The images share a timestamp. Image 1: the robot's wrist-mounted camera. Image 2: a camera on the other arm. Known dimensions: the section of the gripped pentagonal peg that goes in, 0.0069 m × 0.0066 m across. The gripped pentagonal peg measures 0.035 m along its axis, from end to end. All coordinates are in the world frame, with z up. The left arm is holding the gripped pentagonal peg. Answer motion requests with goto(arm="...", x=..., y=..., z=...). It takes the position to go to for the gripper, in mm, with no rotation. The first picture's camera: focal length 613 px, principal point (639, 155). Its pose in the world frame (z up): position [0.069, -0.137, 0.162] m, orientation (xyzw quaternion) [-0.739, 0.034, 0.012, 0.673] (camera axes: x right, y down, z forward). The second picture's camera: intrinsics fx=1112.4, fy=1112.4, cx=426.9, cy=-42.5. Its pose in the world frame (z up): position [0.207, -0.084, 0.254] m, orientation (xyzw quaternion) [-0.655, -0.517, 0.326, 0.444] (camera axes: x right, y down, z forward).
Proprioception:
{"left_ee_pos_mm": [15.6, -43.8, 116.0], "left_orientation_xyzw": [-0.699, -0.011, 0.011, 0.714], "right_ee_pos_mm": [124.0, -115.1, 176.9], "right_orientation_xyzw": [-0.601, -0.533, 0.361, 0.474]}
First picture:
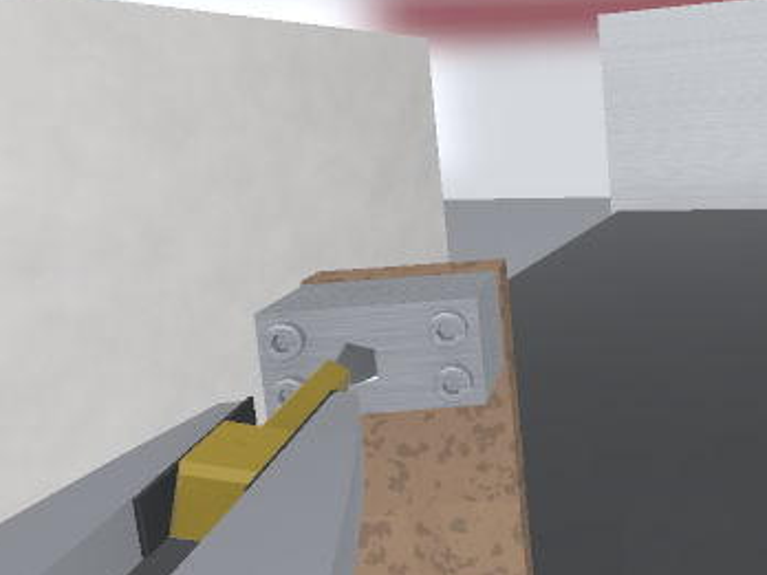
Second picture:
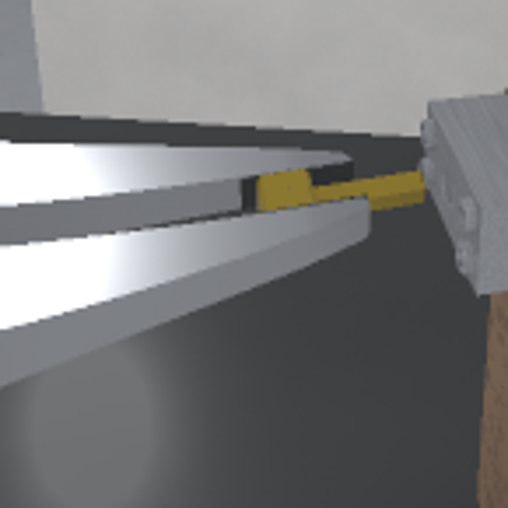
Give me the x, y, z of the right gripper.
[124.0, -115.1, 176.9]
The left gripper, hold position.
goto(arm="left", x=15.6, y=-43.8, z=116.0)
